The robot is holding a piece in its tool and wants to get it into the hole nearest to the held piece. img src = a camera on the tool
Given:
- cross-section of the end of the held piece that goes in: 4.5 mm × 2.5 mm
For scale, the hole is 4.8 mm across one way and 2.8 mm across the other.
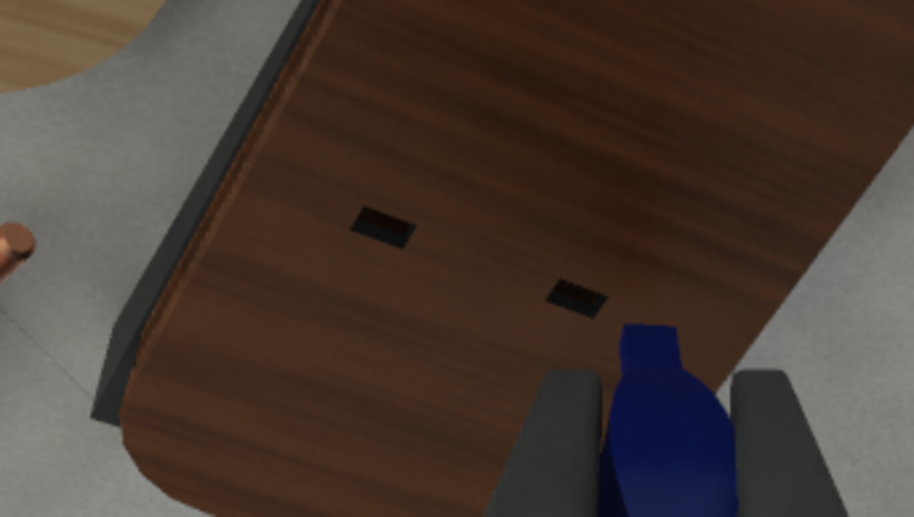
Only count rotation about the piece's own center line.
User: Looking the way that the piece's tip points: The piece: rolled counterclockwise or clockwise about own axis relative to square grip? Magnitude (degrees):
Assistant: 10 degrees clockwise

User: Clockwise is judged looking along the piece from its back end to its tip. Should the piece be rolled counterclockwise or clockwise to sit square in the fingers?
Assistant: Counterclockwise

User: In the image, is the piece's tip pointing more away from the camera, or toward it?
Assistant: Away

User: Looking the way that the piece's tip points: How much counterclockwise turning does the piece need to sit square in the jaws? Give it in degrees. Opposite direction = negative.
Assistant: 10
